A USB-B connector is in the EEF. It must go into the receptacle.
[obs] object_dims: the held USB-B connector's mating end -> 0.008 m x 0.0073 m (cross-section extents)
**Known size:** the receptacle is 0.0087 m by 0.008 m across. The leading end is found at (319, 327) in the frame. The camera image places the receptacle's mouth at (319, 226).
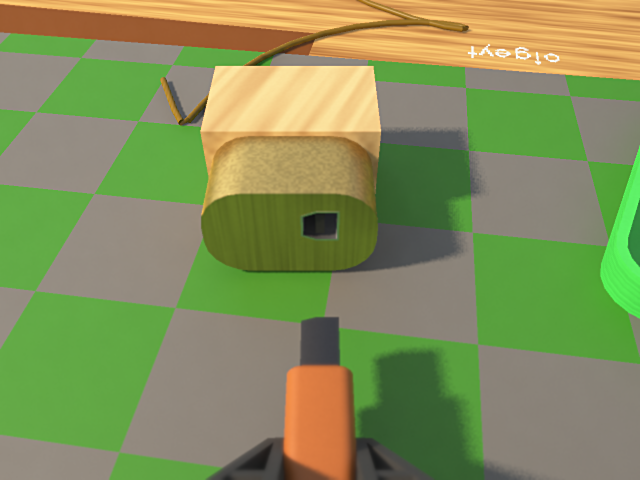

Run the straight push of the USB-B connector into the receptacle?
Yes. It's lined up and straight, so slide it straight in.
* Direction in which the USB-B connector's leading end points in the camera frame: [0.00, -0.73, 0.68]
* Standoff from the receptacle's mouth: 28.3 mm
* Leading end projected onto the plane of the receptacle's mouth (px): (319, 226)
